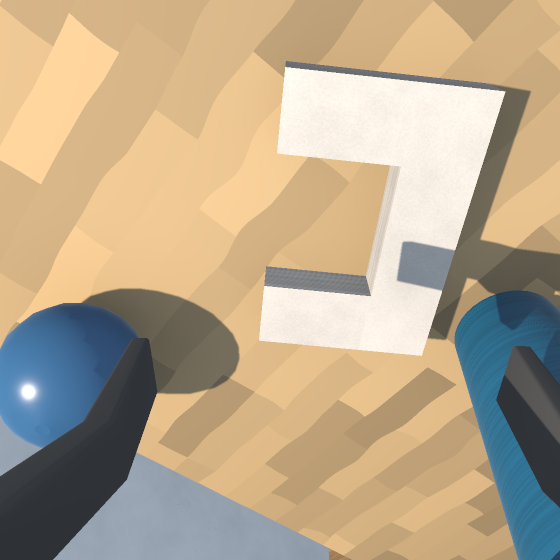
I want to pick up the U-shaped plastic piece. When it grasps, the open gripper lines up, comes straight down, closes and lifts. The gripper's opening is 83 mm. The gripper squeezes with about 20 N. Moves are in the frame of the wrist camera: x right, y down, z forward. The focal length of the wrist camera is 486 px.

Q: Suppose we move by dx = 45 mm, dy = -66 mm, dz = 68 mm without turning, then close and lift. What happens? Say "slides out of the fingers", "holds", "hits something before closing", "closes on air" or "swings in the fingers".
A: hits something before closing

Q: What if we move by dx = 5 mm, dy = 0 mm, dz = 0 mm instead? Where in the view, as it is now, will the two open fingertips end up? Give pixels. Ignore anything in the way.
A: [176, 366] and [526, 374]
